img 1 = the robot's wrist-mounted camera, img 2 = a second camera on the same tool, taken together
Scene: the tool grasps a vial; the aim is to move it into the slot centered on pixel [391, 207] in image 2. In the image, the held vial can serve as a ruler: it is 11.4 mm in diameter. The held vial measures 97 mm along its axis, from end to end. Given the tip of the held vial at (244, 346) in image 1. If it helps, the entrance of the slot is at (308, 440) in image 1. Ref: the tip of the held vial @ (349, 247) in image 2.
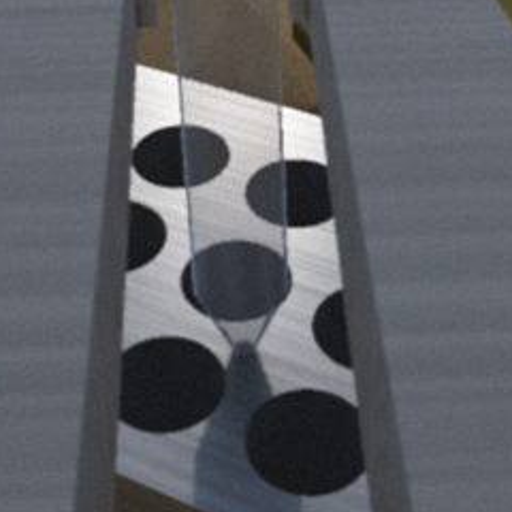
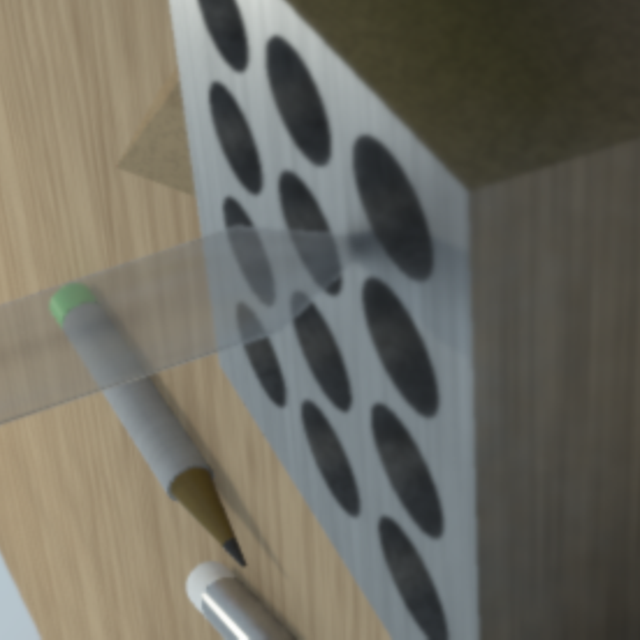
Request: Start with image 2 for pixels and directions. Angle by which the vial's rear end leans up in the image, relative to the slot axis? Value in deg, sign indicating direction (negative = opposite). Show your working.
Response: Leading end at (349, 247)
30 mm back along its center line: (76, 338)
If it were straight, that would be at (74, 334)
The difference has a component of 5.0 px down in the image
At about 10.03 px/mm, that's 5.0 / 10.03 = 0.5 mm
Its rear end leans asin(0.5 / 30) = 1° that way, so its leading end points up in the image
=> -1
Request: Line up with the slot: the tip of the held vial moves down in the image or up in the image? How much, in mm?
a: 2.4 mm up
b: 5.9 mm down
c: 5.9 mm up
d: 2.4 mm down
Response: a
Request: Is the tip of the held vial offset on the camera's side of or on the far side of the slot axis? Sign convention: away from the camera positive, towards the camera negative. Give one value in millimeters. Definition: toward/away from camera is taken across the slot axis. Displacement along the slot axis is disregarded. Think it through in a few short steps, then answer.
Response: Image 2: leading end at (349, 247), slot at (391, 207)
Image 1: leading end at (244, 346), slot at (308, 440)
Let g be the gap along the axis, d the offset away from image 2's camera, and s the offset downward in image 2
s ≈ 2.4 mm
In image 2 it looks 5.3 mm out along the axis: 0.94 g + 0.34 d = 5.3
In image 1 it looks 10.3 mm out along the axis: 0.65 g + 0.71 d - 0.27 s = 10.3
Solving: g = 0.1 mm, d = 15.3 mm
=> 15.3
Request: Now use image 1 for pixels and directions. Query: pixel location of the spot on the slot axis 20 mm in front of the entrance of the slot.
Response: (307, 306)
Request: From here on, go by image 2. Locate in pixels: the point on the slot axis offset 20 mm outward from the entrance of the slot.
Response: (190, 271)
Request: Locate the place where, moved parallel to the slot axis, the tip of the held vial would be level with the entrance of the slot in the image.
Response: (350, 247)
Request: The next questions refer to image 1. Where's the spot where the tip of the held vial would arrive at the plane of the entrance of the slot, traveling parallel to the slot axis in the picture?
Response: (244, 347)
